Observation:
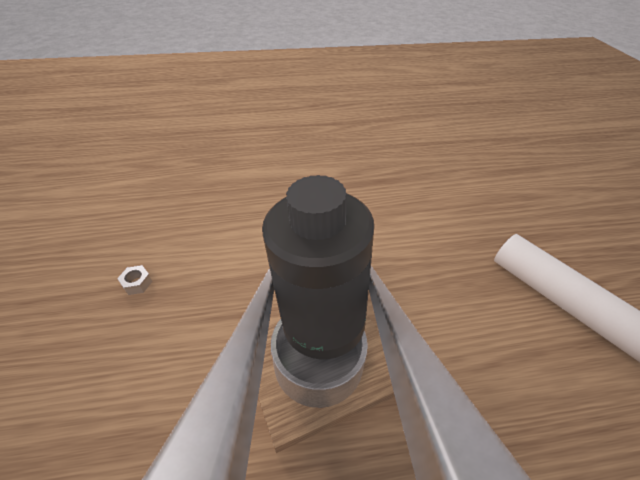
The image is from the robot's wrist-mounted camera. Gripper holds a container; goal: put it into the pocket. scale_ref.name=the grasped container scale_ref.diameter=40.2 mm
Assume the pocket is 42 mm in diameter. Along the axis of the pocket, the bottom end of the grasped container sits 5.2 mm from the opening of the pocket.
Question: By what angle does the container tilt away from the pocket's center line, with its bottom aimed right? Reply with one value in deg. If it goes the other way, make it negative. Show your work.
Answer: Bottom at [324, 322]
50 mm back along its center line: [319, 255]
If it were straight, that would be at [326, 254]
The difference has a component of 6.9 px left
At about 2.55 px/mm, that's 6.9 / 2.55 = 2.7 mm
Its top leans asin(2.7 / 50) = 3° that way, so its bottom points right
Final answer: +3

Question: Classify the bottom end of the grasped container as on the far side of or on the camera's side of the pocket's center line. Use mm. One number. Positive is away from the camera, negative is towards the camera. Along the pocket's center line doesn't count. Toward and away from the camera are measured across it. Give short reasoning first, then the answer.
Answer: Bottom at [324, 322], pocket at [319, 341]
Gap along the axis ≈ 5.2 mm
Pushed straight in, it lands at [323, 327]
Its miss has a component of 13.2 px away from the camera
Scale that way ≈ 1.82 px/mm
Offset = 13.2 / 1.82 = 7.3 mm
Final answer: +7.3

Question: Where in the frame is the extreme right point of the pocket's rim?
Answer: [362, 342]

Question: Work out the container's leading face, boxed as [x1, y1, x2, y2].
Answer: [287, 292, 360, 357]

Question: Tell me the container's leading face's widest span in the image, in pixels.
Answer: 74 px

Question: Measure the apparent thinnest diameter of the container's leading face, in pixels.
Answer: 65 px

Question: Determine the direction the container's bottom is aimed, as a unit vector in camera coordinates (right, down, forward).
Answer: [0.04, 0.69, 0.72]
